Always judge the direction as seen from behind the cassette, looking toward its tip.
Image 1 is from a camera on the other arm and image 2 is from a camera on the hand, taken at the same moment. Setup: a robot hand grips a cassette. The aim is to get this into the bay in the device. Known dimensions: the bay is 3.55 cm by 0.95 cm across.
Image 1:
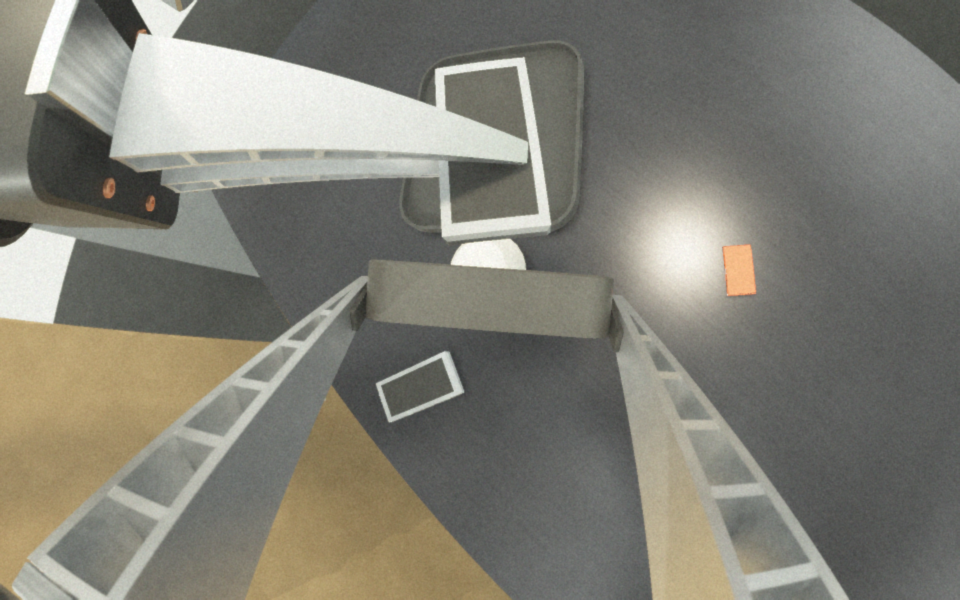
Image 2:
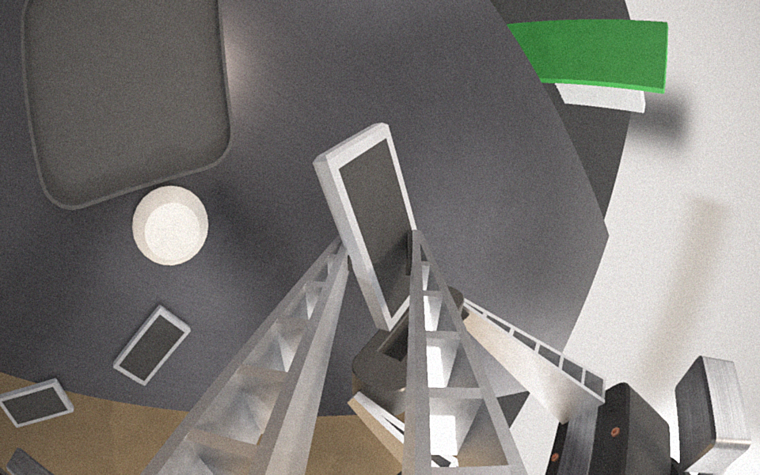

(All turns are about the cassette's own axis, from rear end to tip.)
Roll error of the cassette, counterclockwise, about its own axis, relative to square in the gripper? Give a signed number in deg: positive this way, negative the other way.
-29

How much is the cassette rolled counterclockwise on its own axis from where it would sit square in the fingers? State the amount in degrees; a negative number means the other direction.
-29
